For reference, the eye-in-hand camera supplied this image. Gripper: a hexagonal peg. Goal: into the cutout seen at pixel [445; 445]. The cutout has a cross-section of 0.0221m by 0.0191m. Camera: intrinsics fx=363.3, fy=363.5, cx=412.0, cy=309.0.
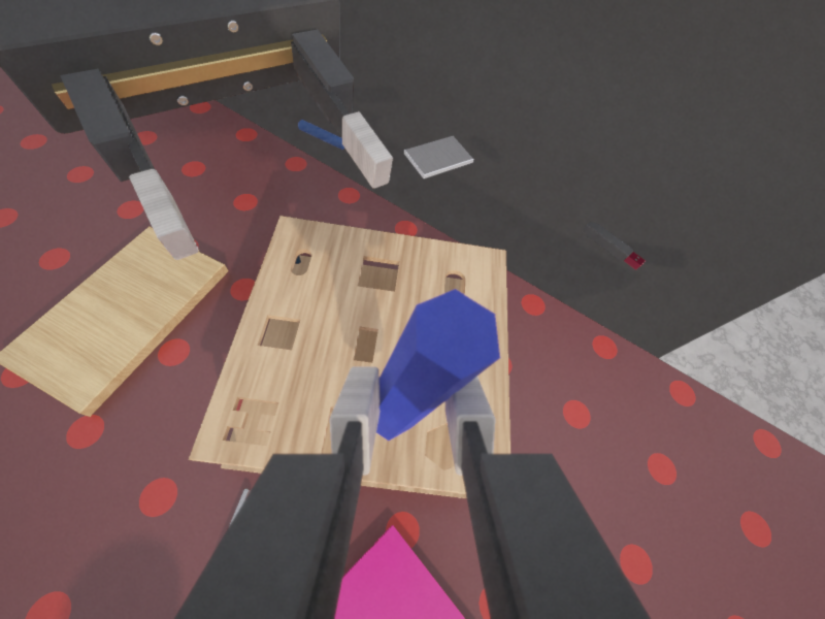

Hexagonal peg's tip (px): (389, 414)
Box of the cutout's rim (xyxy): [425, 423, 465, 469]
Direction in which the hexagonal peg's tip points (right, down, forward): [-0.23, 0.46, 0.86]
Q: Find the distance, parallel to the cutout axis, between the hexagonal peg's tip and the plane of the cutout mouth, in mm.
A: Unclear from nearly end-on: roughly 23 to 43 mm. A look from the side would help.
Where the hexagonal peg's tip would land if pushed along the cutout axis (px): (386, 425)
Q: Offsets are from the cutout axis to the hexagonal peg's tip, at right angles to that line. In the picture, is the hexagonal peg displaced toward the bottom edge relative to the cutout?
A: No
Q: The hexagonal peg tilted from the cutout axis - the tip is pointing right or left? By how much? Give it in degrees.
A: Left, 7°
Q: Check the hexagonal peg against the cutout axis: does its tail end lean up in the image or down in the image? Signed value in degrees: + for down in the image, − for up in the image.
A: 0
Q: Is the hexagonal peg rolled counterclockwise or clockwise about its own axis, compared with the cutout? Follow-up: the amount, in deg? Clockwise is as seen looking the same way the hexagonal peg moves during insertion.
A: Counterclockwise, 6°
